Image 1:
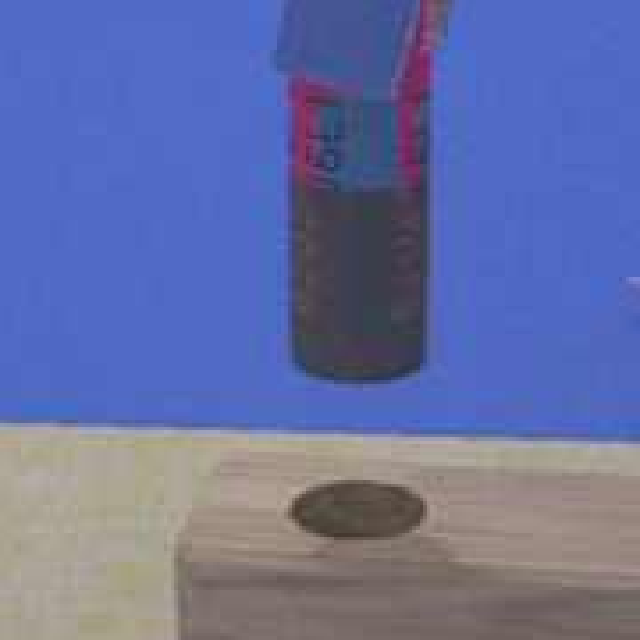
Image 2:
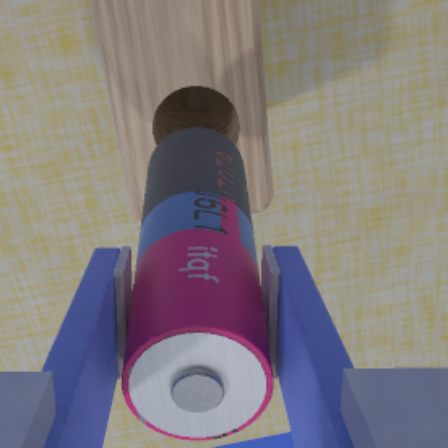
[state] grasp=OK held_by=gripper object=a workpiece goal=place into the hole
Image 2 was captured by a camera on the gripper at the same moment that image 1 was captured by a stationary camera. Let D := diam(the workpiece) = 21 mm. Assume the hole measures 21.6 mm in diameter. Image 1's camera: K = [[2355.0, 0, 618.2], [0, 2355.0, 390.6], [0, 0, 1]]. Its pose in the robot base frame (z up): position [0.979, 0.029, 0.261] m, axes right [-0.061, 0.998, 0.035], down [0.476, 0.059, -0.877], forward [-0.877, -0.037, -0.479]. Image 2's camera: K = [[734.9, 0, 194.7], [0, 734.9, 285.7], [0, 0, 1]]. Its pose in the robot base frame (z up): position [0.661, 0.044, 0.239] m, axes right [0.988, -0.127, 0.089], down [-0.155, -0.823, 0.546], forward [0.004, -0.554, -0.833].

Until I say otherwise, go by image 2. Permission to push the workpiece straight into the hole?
Yes. It's lined up and straight, so guide it straight in.
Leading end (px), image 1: (358, 359)
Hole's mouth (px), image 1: (358, 509)
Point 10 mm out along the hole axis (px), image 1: (357, 451)
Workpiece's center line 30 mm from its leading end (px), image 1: (359, 170)
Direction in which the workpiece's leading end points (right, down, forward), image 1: [-0.05, 0.92, 0.40]
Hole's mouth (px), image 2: (196, 128)
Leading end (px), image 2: (196, 172)
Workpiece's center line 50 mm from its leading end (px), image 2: (197, 304)
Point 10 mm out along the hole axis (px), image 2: (196, 145)
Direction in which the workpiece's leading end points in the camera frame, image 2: [0.00, -0.55, 0.83]
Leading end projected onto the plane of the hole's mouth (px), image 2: (196, 128)
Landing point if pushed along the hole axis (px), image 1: (359, 509)
